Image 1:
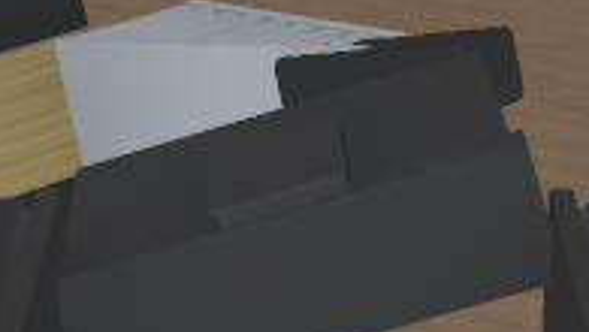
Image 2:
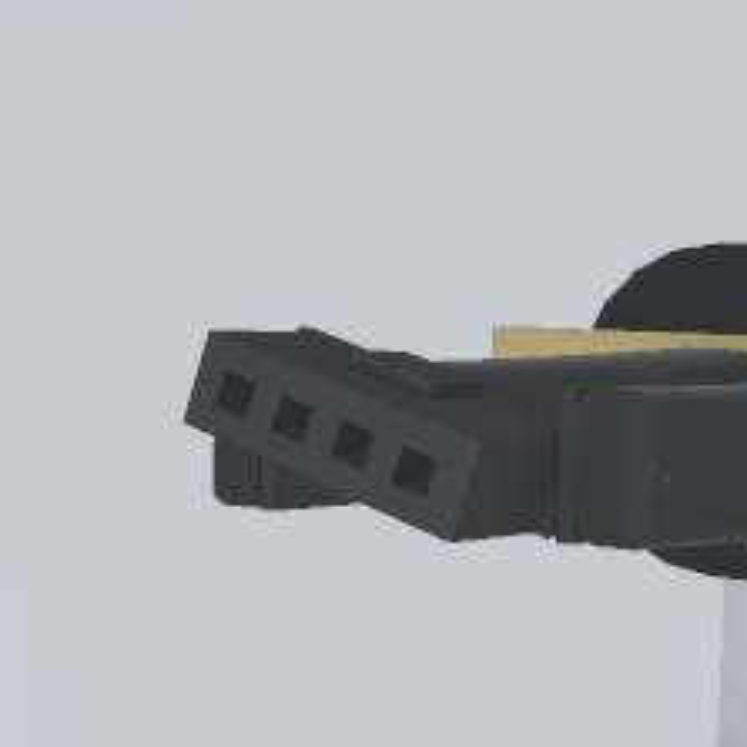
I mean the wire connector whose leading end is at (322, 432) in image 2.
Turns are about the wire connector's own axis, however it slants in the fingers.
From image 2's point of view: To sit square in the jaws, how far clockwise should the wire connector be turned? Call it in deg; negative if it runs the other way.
-17
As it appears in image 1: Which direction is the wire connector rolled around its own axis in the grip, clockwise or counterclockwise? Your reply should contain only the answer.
counterclockwise
